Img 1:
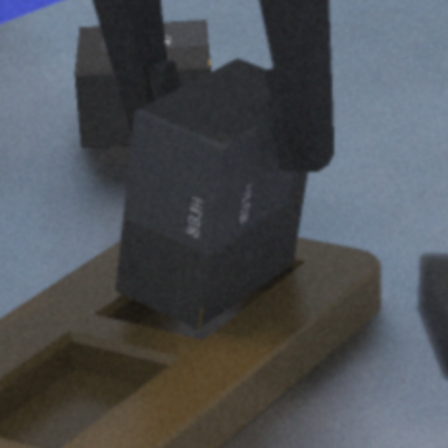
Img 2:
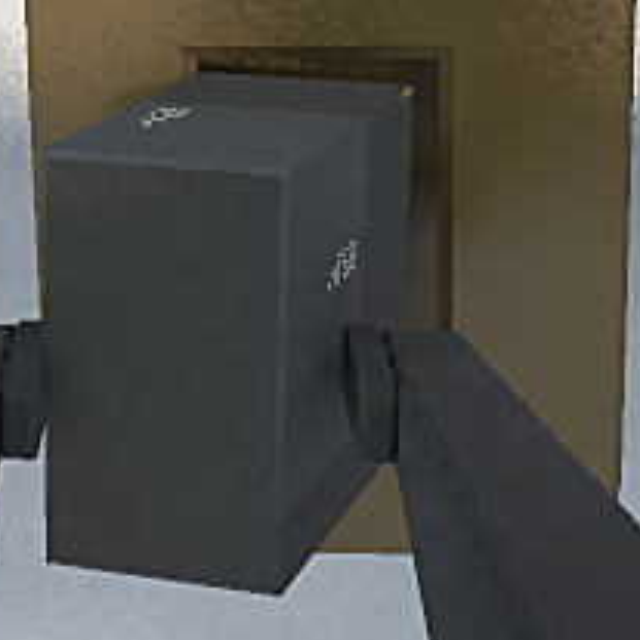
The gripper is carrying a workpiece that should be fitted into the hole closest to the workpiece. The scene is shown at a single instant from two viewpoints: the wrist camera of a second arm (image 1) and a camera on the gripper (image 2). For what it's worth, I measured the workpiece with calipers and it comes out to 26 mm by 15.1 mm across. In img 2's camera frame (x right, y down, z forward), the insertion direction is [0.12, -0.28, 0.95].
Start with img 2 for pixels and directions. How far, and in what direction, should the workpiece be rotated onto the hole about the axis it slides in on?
2 degrees counterclockwise
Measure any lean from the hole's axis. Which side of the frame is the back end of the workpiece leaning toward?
Left
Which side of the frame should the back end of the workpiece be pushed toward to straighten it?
Right
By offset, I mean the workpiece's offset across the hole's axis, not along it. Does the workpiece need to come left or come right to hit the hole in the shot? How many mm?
Right, 1 mm
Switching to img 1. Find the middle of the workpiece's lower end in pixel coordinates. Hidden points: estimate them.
[205, 279]
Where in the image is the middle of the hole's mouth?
[202, 287]
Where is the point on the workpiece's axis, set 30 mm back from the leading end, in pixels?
[229, 102]
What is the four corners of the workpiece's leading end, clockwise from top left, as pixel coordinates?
[118, 292], [213, 232], [289, 266], [197, 329]
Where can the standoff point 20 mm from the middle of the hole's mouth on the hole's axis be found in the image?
[194, 165]
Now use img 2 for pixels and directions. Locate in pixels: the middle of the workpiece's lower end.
[304, 258]
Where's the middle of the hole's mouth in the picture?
[318, 254]
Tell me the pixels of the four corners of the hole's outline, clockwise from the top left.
[195, 61], [438, 60], [436, 440], [205, 436]
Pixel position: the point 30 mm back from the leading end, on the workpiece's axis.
[163, 374]
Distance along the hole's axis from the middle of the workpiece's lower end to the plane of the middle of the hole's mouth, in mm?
2 mm
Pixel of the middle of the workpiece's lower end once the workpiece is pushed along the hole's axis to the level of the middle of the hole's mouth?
[306, 252]
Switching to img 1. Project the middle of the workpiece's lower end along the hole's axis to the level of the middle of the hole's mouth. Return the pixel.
[206, 288]
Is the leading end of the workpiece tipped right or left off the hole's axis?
Left
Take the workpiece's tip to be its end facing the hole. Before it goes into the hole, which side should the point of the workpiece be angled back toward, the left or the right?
It should be angled back toward the right.
